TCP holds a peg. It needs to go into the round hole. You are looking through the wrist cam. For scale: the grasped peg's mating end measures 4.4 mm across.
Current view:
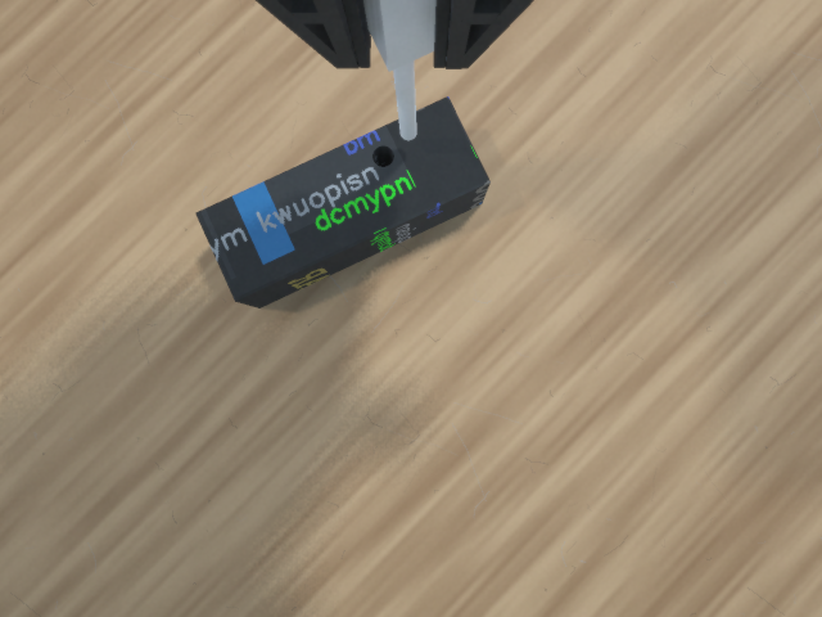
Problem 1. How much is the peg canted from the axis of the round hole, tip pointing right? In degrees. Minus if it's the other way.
0
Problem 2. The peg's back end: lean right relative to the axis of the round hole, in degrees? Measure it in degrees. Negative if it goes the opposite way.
0
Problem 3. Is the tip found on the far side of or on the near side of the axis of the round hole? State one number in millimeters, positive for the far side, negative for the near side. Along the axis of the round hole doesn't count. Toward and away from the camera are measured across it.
2.2
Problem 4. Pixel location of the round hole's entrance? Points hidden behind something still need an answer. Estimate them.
(383, 156)
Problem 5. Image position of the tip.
(408, 132)
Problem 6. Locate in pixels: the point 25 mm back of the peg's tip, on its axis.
(404, 85)
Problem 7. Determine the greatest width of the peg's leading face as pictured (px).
17
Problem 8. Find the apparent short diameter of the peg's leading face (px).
16
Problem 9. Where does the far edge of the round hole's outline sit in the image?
(381, 146)
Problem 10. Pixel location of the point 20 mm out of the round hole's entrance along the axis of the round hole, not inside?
(377, 126)
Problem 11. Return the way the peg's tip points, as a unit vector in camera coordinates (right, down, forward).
[0.01, 0.08, 1.00]
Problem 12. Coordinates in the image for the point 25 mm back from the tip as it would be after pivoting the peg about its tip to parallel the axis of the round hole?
(405, 85)
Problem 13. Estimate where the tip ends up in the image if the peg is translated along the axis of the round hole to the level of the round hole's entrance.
(409, 145)
